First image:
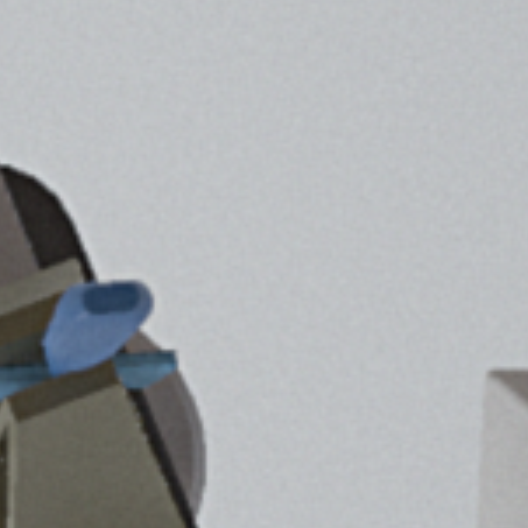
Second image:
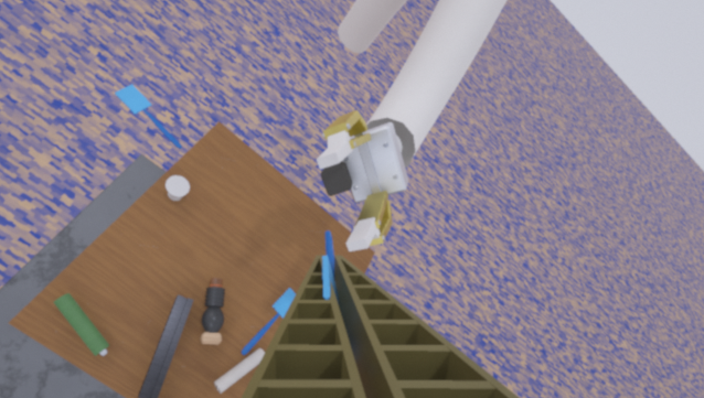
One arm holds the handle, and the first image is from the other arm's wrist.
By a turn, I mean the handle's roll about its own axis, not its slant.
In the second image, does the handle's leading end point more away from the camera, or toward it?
away
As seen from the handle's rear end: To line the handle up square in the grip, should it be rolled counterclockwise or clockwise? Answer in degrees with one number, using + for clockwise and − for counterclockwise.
16
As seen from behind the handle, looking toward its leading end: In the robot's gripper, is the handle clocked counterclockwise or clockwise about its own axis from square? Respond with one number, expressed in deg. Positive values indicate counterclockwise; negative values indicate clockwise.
16
